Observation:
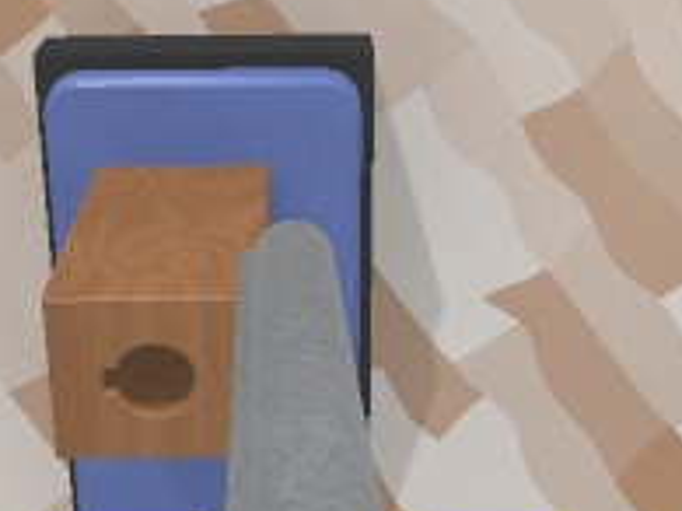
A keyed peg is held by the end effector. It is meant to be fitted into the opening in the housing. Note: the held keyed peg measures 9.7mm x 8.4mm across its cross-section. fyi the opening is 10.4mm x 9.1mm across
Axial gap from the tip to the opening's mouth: 2.6 mm
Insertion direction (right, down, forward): [0.00, -0.30, 0.95]
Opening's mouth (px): [155, 381]
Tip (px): [292, 257]

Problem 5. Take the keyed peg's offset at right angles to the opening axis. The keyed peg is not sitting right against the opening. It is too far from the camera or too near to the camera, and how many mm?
Too near to the camera, by 19.1 mm.

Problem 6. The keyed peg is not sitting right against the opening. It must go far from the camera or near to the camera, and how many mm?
Far from the camera, by 19.1 mm.

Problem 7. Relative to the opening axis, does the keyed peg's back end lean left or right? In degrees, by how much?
Right, 1 degree
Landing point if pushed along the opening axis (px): [292, 244]
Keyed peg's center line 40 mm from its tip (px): [310, 463]

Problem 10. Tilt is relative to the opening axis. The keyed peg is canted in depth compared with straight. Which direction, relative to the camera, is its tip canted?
Away from the camera

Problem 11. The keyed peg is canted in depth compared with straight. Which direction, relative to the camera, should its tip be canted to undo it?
Toward the camera
